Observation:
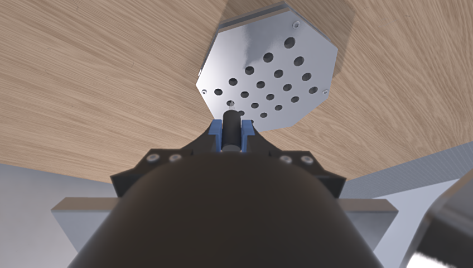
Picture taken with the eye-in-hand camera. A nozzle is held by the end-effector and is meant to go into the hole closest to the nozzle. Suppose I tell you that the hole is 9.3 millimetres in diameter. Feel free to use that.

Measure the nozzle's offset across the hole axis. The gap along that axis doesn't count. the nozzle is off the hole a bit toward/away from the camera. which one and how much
away, 4.1 mm
